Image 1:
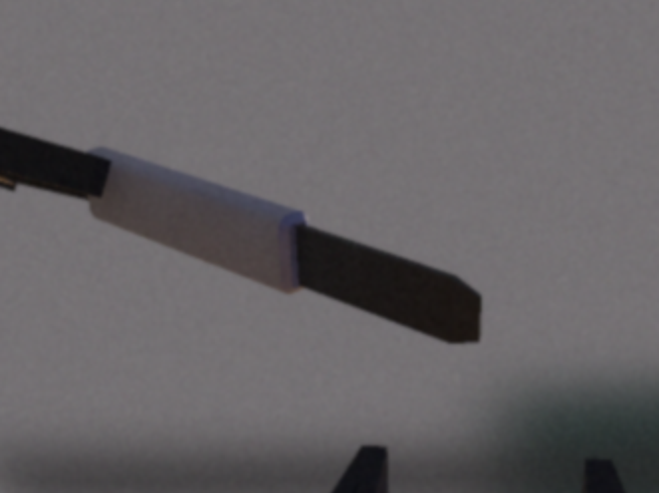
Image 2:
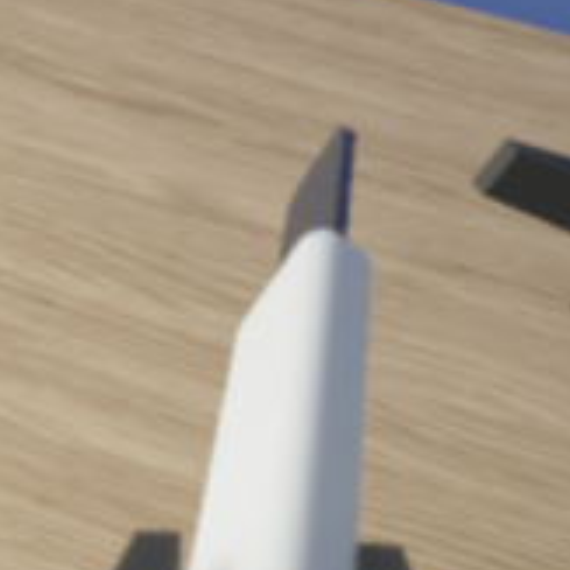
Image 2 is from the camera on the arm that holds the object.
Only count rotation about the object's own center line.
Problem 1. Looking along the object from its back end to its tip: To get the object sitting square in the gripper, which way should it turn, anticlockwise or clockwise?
Anticlockwise
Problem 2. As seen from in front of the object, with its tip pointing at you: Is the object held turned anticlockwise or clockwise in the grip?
Anticlockwise
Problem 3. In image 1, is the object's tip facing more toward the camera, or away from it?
Toward
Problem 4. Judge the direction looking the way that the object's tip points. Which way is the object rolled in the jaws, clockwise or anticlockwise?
Clockwise
